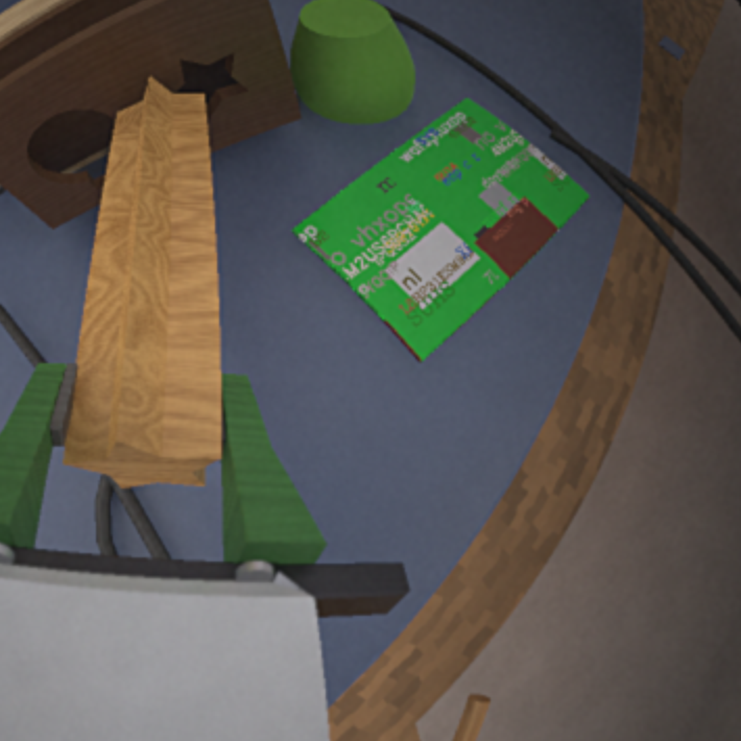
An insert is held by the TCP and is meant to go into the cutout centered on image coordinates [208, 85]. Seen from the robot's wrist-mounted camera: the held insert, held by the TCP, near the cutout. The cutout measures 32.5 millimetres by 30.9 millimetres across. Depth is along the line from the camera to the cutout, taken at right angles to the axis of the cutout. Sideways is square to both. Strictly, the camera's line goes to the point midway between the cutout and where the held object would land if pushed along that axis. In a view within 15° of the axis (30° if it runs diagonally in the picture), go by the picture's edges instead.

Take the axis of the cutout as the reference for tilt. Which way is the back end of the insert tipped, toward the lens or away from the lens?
Toward the lens
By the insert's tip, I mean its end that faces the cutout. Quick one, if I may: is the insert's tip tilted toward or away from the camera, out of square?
Away
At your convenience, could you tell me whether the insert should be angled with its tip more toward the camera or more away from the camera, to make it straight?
Toward
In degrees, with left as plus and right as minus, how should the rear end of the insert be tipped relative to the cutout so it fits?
-12°
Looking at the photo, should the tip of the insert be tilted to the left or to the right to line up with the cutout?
To the left.
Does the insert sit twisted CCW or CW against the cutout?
It sits twisted 26° CW.
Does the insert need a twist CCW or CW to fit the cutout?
It needs a 26° twist CCW.
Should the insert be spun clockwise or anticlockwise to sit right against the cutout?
anticlockwise
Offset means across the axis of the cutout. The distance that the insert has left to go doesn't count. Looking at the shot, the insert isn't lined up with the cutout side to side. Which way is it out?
Left
